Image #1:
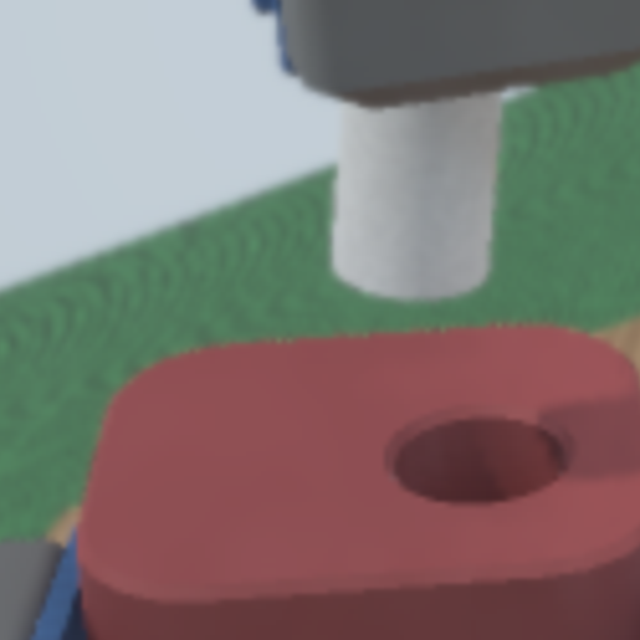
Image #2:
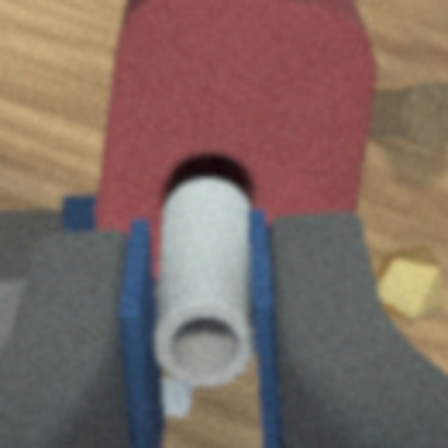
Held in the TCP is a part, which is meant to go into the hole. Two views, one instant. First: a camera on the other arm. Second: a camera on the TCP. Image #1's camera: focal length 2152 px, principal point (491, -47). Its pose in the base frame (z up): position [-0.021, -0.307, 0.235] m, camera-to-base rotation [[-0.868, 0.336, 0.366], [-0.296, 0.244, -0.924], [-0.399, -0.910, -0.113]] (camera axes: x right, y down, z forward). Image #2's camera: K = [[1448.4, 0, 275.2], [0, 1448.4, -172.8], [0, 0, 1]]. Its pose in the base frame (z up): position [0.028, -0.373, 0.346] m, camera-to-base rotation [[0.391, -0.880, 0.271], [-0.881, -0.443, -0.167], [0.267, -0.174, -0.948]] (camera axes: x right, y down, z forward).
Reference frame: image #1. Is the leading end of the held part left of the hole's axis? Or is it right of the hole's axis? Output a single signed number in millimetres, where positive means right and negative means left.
-3.1
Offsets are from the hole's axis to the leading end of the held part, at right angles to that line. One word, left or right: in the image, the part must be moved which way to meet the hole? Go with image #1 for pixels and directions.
right
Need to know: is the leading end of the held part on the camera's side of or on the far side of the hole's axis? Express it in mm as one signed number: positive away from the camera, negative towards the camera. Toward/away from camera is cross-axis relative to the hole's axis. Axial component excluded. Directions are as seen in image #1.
-0.6
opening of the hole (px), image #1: (479, 451)
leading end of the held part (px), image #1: (410, 264)
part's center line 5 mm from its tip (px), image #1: (416, 176)
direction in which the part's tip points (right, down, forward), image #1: [-0.08, 0.96, 0.28]
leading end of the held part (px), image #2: (207, 218)
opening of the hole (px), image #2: (209, 199)
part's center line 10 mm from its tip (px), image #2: (206, 280)
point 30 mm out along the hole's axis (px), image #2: (208, 349)
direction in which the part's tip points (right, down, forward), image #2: [-0.03, -0.28, 0.96]
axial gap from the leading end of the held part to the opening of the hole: 11.7 mm
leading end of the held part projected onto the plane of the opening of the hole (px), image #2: (207, 170)
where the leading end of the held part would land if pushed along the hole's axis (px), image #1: (423, 461)
